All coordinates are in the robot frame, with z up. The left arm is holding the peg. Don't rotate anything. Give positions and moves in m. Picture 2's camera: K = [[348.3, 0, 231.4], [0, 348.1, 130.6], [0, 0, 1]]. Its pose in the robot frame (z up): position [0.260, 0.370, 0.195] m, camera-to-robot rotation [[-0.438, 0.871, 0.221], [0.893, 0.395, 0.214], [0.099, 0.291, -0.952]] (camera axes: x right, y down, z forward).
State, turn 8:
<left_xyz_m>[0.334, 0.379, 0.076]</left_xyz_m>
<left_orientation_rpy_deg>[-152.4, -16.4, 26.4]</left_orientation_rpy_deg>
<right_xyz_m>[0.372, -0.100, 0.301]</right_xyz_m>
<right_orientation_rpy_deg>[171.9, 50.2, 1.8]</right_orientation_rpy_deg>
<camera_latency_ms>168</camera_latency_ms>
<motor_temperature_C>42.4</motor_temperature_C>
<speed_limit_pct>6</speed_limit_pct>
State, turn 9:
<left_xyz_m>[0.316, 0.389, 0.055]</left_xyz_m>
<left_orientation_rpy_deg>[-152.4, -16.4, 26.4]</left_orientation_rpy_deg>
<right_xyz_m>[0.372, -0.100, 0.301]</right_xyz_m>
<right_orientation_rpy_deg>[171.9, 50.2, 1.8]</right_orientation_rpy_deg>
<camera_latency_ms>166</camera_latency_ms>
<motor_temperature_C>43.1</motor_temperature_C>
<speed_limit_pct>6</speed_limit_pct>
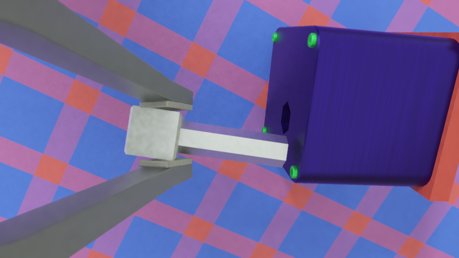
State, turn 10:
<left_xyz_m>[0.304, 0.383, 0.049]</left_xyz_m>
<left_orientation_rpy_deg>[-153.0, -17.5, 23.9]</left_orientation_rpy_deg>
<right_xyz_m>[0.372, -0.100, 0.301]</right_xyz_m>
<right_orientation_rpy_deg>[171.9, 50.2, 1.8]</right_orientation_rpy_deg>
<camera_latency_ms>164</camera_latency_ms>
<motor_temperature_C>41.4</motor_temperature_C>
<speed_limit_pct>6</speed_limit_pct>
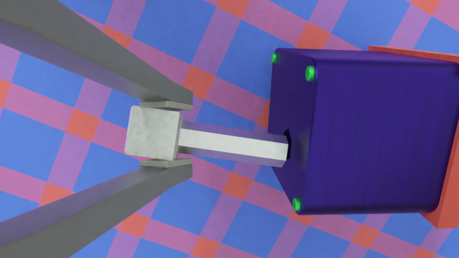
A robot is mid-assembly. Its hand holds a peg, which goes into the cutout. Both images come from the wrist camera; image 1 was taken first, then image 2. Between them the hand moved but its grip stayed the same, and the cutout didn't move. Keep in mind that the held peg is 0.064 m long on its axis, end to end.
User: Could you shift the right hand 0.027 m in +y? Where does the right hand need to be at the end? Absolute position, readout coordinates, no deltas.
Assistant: [0.372, -0.073, 0.301]

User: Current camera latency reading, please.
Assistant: 164 ms
